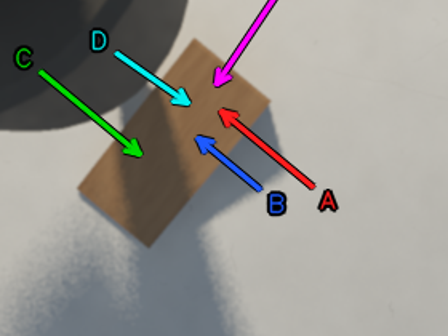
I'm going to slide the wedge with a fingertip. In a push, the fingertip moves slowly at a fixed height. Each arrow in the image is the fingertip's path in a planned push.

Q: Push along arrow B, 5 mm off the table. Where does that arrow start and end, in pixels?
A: From (259, 188) to (198, 138)

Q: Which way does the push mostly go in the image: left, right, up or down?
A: left

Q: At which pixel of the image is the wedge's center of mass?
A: (187, 127)

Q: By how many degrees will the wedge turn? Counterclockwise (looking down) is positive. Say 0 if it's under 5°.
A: 0
